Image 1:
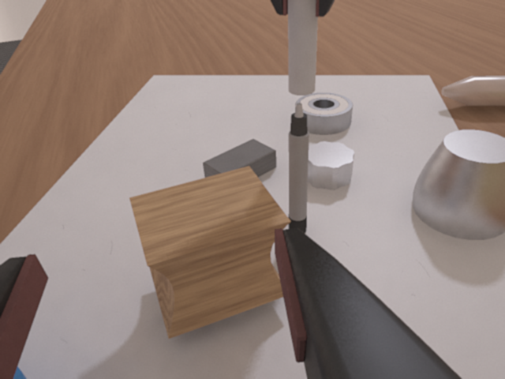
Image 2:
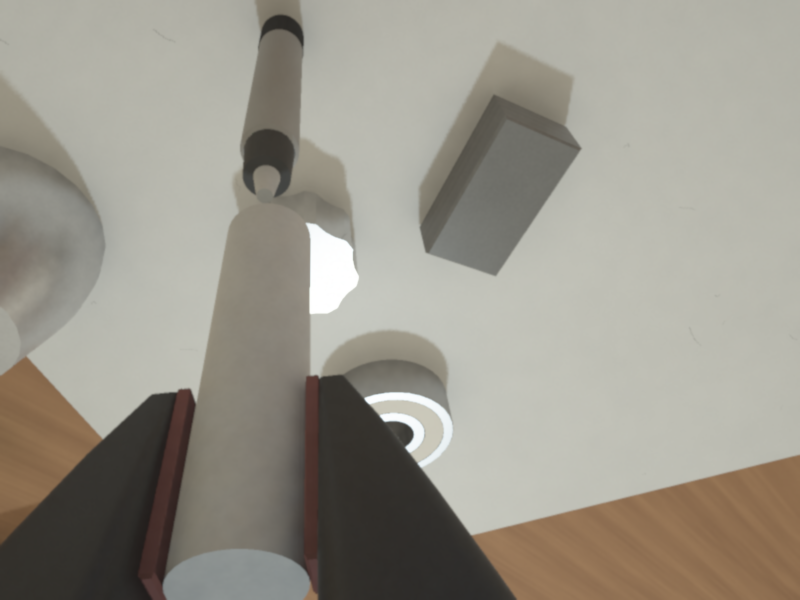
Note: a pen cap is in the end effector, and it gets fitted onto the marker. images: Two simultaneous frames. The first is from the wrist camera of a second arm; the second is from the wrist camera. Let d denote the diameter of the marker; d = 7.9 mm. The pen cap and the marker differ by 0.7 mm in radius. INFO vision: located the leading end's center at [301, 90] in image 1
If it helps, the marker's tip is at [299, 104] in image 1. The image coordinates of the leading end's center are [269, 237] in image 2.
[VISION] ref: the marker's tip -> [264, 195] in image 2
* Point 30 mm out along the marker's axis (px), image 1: [300, 32]
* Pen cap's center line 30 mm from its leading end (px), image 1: [302, 17]
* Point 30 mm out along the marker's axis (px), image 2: [249, 336]
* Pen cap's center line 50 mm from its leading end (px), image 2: [239, 571]
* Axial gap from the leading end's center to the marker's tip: 4.4 mm
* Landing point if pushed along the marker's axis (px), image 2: [271, 221]
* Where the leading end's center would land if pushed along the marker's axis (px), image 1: [301, 99]

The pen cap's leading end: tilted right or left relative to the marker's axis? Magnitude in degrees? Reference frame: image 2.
0°

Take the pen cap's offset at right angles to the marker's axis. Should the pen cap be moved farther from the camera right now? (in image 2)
No

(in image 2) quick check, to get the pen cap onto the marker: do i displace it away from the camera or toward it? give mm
toward the camera, 4.1 mm

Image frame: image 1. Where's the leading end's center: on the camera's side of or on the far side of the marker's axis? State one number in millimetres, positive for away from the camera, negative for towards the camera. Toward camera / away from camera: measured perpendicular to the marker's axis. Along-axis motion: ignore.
+4.2

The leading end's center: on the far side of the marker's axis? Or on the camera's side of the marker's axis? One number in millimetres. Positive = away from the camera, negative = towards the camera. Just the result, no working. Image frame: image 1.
+4.2
